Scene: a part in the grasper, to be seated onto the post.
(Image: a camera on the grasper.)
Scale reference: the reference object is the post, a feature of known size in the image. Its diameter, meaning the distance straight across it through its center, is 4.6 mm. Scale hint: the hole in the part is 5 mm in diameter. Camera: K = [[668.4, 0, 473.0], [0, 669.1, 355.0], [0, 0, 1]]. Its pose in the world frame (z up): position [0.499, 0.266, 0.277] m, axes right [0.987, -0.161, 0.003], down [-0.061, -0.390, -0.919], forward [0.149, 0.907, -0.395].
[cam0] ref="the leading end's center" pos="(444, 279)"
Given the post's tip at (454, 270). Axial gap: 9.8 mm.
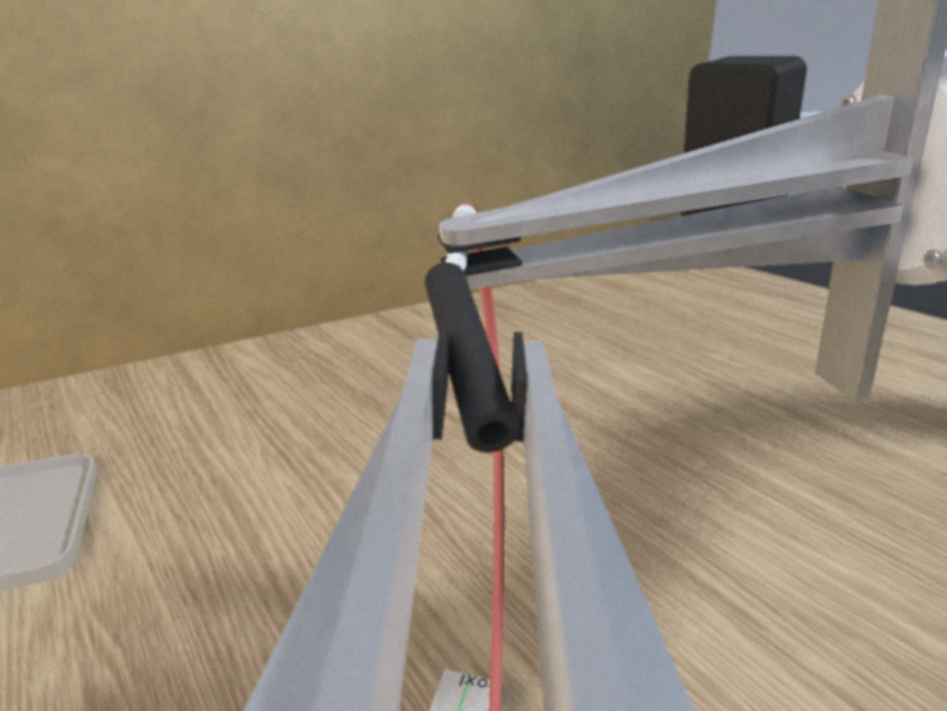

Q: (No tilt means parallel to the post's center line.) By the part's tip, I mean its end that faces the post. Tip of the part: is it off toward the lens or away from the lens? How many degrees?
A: Toward the lens, 8°

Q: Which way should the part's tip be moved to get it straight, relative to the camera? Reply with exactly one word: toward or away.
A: away

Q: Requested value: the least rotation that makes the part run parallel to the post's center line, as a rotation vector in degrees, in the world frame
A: [-11, 3, -14]

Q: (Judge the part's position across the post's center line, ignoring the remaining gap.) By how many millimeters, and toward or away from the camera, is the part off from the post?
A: 1.1 mm toward the camera.

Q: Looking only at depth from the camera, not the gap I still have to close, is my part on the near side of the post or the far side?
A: It's on the near side.

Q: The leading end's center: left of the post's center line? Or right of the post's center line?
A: Left

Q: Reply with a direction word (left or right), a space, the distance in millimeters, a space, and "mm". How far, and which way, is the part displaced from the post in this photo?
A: left 1.6 mm

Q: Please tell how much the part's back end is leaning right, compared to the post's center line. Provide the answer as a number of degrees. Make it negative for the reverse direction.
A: 16

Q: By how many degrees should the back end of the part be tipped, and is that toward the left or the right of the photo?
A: 16°, toward the left.

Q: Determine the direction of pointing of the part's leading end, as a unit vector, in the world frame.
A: [-0.04, 0.97, 0.24]

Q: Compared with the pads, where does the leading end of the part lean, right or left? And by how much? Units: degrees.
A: Left, 12°

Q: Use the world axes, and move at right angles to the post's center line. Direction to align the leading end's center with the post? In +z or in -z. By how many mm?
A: -z, 1.4 mm

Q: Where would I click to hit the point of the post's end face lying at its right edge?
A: (462, 272)

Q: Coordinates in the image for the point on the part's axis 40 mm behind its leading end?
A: (484, 406)

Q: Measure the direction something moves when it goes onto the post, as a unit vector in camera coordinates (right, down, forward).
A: [0.04, -0.44, 0.89]

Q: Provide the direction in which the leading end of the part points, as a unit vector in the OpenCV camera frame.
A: [-0.19, -0.60, 0.78]

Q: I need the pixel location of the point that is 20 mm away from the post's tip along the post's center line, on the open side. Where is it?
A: (447, 304)

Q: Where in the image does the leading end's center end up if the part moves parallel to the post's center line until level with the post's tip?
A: (448, 264)
